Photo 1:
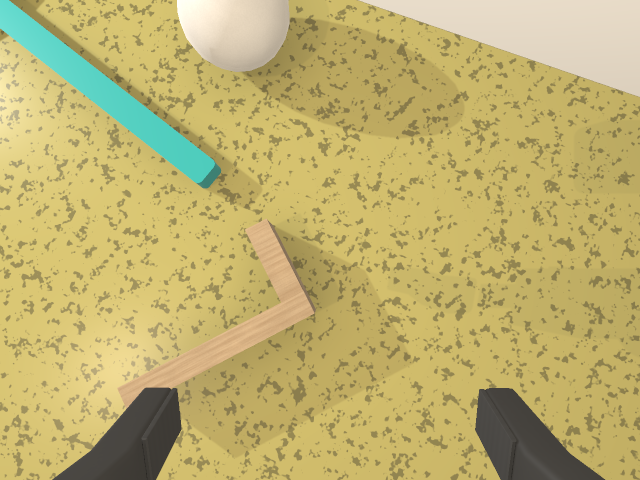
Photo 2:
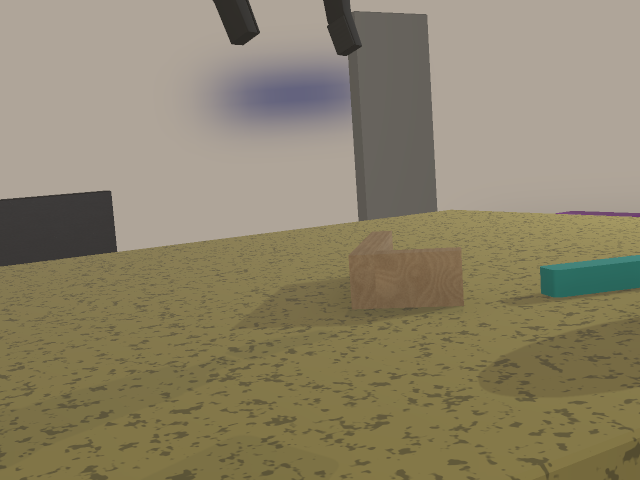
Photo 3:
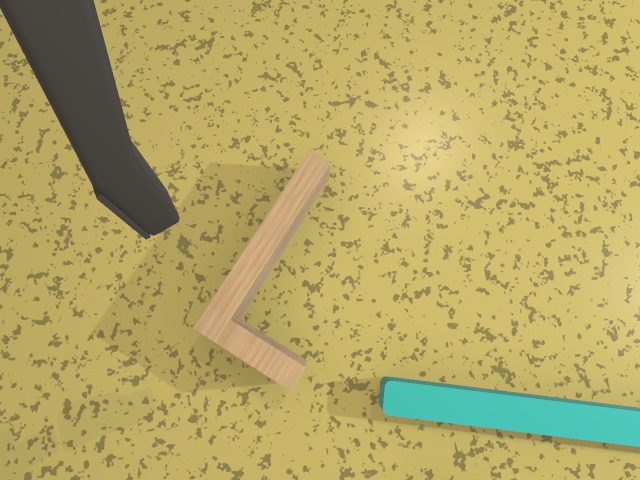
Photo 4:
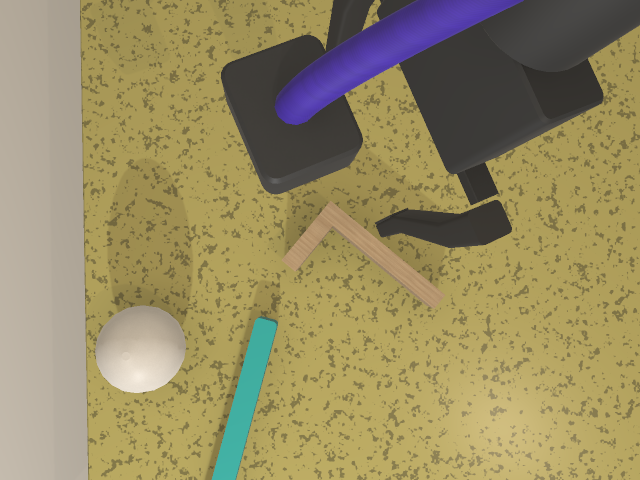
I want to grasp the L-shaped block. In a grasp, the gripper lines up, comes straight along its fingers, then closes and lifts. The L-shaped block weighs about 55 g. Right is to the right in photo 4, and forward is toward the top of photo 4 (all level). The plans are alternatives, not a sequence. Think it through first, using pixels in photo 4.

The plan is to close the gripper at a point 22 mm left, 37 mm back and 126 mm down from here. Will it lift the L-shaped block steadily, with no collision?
Open fingertips: (301, 180) and (341, 273)
Their height above the table: 34 mm
Way in: clear.
The fingers overlap it by 2 mm from their tips.
They meet a corner or a slope.
That's too steep for friction to hold.
Answer: No

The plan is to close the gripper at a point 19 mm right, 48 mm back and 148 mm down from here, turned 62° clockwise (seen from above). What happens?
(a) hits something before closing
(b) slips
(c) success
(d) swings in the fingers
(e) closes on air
Open fingertips: (335, 278) and (395, 203)
Their height above the table: 11 mm
Way in: clear.
The fingers overlap it by 26 mm from their tips.
Width at the pads: 14 mm
Once gripped, the pads press on it head-on.
Weight: about 55 g
Center of mass: (359, 251)
The pads can hold that.
Answer: c
